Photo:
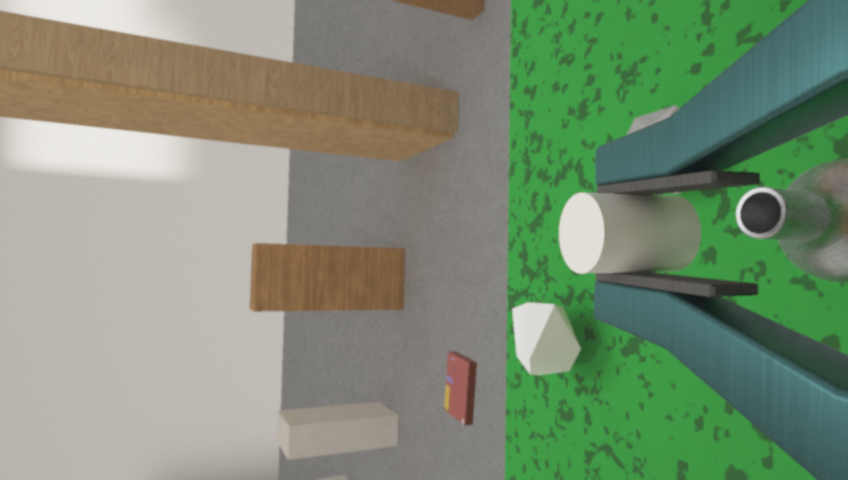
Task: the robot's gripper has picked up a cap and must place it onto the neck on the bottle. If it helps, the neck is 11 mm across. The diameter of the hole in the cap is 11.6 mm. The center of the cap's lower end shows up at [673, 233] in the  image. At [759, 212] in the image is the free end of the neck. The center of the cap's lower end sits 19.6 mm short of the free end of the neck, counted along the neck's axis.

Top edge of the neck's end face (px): [763, 186]
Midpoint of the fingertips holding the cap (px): [614, 233]
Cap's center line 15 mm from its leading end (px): [610, 233]
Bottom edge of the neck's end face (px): [756, 238]
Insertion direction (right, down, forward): [0.91, 0.04, 0.42]
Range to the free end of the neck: 13.6 cm
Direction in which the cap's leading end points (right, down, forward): [0.96, 0.00, 0.28]
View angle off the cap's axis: 49.2°
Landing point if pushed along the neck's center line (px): [736, 237]
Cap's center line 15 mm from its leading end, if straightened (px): [618, 230]
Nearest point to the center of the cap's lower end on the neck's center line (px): [696, 206]

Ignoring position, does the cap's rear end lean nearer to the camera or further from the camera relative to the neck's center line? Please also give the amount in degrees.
8.5° further

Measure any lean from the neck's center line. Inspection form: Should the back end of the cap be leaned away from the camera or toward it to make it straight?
The back end should be leaned 8.5° toward the camera.

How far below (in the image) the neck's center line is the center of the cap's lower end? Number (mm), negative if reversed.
+6

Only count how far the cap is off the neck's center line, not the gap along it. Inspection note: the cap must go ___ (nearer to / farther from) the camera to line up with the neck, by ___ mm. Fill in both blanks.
Nearer to, 5 mm

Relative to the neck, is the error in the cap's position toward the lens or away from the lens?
Away from the lens

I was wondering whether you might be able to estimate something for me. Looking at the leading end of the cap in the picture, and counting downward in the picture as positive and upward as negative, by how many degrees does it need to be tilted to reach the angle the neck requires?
+3.1°
